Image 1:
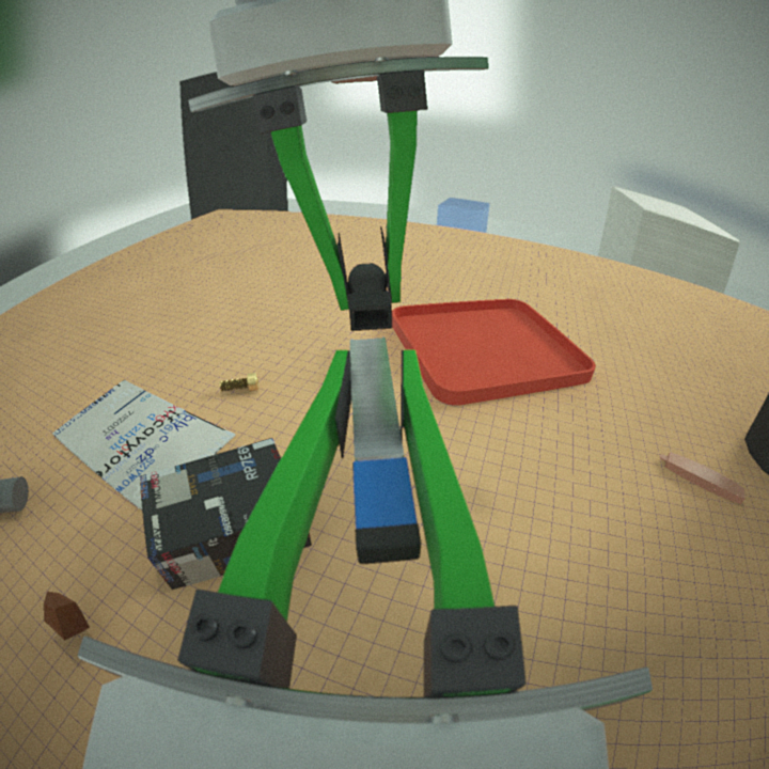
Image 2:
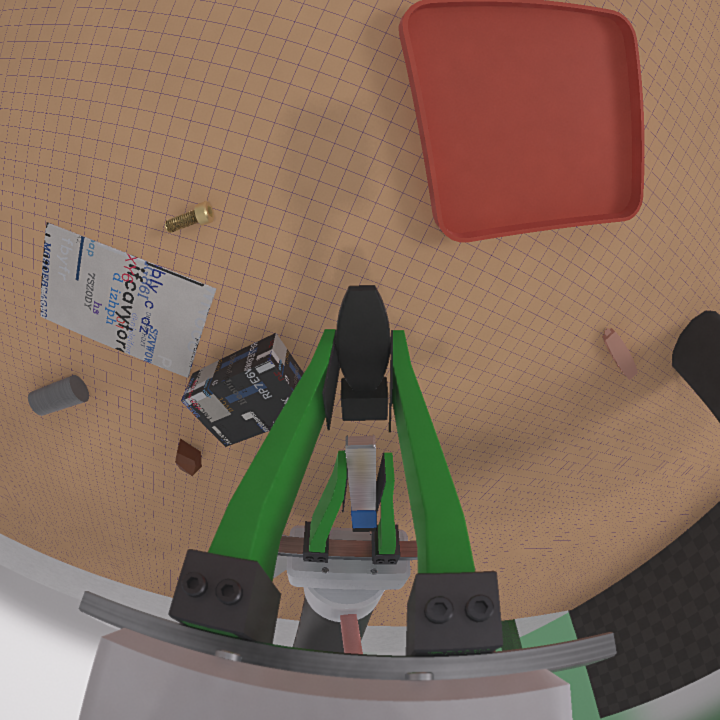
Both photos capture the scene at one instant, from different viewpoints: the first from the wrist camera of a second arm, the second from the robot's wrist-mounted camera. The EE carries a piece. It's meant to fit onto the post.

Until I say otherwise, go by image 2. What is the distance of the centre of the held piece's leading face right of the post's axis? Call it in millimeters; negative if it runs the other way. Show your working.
Leading end at [364, 410], post at [360, 440]
Gap along the axis ≈ 20.3 mm
Pushed straight on, it lands at [365, 440]
Its miss has a component of 5.3 px right
Scale that way ≈ 2.19 px/mm
Offset = 5.3 / 2.19 = 2.4 mm
So: 2.4
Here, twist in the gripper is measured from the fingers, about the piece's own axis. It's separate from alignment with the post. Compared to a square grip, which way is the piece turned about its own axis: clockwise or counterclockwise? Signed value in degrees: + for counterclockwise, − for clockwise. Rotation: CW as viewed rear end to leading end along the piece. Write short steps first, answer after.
Across its leading end, its midline runs from [342, 410] to [386, 409]
Square in the fingers, that would run from [342, 409] to [386, 411]
So it's rolled about 5° counterclockwise
So: 5
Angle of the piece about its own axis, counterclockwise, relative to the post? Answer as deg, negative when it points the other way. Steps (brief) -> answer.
Across its leading end, its midline runs from [342, 410] to [386, 409]
Matched to the post, that would run from [342, 410] to [386, 409]
So it's rolled about 0°
So: 0
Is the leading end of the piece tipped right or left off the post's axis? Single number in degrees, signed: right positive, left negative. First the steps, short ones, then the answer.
Leading end at [364, 410]
50 mm back along its center line: [362, 307]
If it were straight, that would be at [361, 308]
The difference has a component of 1.3 px right
At about 2.97 px/mm, that's 1.3 / 2.97 = 0.4 mm
Its rear end leans asin(0.4 / 50) = 0° that way
So: 0
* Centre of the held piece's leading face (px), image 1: [371, 318]
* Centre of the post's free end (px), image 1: [367, 345]
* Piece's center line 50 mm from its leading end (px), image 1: [366, 271]
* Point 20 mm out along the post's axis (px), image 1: [365, 319]
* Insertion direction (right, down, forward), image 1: [0.09, 0.64, -0.77]
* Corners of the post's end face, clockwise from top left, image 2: [345, 434], [375, 434], [375, 446], [345, 447]
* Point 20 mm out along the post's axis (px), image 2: [359, 410]
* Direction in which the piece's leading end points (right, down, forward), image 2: [0.02, 0.77, 0.63]
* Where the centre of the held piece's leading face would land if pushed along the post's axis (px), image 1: [374, 344]
